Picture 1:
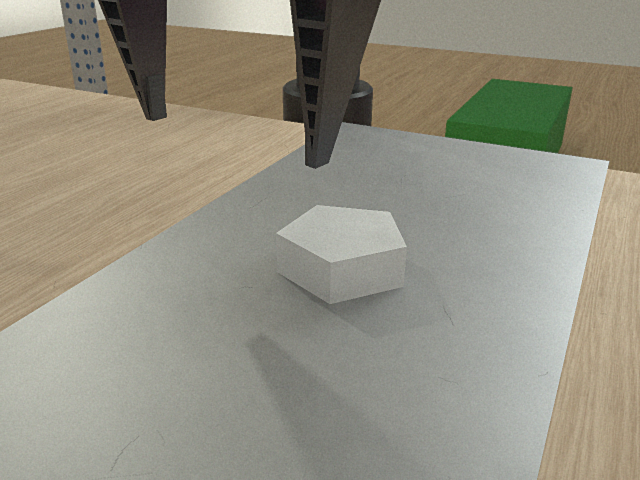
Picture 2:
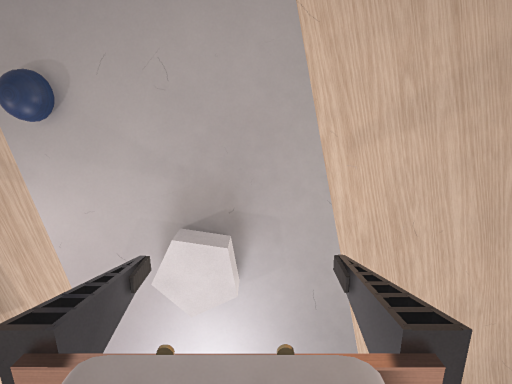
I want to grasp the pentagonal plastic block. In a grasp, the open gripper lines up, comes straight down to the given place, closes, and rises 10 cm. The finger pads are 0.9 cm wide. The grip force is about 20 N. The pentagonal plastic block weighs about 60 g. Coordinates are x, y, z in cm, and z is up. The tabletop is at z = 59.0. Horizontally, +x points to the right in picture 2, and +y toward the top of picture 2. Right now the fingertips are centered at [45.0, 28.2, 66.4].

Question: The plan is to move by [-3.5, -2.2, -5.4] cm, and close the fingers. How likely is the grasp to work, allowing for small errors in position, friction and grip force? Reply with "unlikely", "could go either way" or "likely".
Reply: likely
